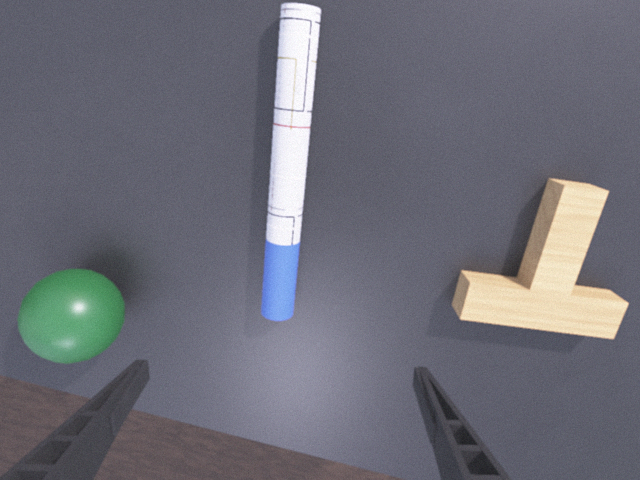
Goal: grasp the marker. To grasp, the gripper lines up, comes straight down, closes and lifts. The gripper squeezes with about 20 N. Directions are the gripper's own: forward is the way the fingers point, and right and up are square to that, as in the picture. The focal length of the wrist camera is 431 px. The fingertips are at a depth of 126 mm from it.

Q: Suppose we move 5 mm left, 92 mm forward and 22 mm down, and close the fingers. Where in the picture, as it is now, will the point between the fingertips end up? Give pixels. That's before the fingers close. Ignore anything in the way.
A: (287, 295)

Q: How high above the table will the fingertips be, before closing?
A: 6 mm

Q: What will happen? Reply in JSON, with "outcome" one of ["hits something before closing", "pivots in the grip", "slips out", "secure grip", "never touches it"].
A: {"outcome": "secure grip"}

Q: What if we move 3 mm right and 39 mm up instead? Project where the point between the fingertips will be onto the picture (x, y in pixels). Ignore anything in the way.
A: (293, 248)

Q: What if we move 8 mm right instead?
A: (309, 373)

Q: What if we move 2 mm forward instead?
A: (282, 367)

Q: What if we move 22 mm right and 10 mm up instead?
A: (359, 343)
